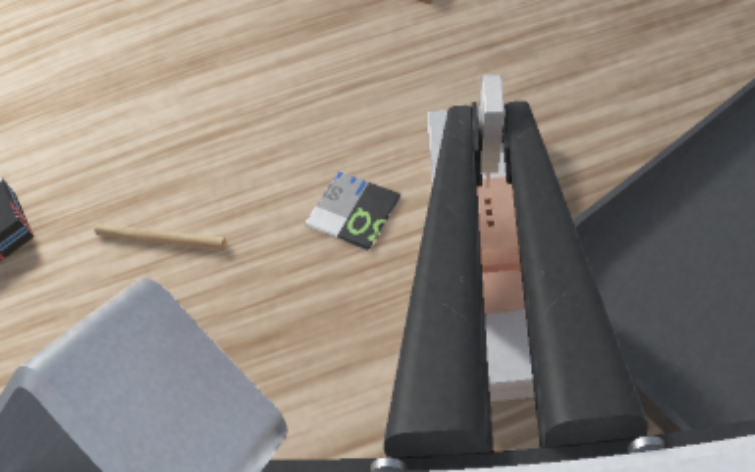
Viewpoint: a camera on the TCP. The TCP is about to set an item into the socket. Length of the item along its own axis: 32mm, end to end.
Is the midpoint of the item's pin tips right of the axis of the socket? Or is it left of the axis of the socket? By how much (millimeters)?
left, 1 mm
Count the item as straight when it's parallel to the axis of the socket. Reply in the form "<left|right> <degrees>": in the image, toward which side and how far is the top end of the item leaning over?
right 4
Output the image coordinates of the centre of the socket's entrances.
x=489, y=212
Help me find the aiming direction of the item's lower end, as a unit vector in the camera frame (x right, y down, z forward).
[-0.08, 0.61, 0.79]
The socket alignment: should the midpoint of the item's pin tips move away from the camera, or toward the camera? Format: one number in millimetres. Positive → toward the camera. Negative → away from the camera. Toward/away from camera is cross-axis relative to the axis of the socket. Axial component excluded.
6
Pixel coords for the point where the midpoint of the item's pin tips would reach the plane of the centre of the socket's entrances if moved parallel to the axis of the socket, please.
x=486, y=194
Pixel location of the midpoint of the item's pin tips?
x=486, y=174
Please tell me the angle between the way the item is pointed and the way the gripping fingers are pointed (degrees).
73°
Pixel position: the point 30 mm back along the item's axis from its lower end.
x=492, y=99
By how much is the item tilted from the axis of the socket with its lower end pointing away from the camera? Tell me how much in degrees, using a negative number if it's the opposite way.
0
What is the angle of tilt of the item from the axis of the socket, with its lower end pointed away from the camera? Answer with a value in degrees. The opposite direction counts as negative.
0
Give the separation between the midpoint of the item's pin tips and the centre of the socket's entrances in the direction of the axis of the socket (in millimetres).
10 mm
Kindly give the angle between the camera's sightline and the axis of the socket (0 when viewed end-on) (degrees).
32°
